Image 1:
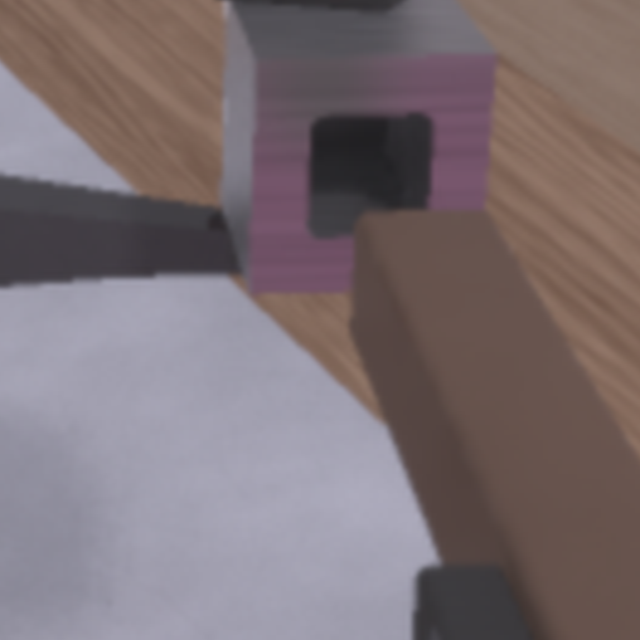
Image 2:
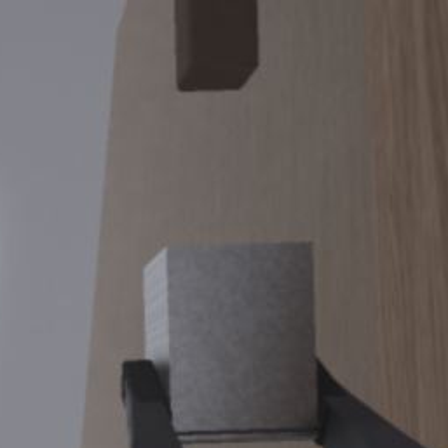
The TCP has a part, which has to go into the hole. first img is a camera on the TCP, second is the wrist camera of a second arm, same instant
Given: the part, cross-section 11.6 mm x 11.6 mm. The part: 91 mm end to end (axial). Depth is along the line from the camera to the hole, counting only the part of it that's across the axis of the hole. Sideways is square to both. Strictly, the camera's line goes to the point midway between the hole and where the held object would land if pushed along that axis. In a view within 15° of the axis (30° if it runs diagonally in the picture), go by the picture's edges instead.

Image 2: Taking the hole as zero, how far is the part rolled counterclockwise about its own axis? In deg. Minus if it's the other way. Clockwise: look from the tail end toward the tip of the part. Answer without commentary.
0
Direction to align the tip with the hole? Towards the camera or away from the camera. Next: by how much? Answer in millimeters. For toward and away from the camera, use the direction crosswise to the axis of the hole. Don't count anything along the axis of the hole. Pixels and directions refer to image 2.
0 mm
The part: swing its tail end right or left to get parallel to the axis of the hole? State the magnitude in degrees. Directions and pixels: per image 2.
0°
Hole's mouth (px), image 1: [369, 176]
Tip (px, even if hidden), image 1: [419, 275]
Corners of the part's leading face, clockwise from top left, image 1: [359, 215], [486, 212], [477, 334], [353, 337]
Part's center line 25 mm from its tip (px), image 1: [470, 379]
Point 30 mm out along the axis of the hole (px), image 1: [419, 276]
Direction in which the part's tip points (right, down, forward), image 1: [0.00, -0.50, 0.87]
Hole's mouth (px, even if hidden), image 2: [221, 256]
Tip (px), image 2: [216, 79]
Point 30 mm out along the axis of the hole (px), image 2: [216, 78]
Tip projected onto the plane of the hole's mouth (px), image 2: [221, 256]
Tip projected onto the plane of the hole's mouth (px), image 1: [369, 176]
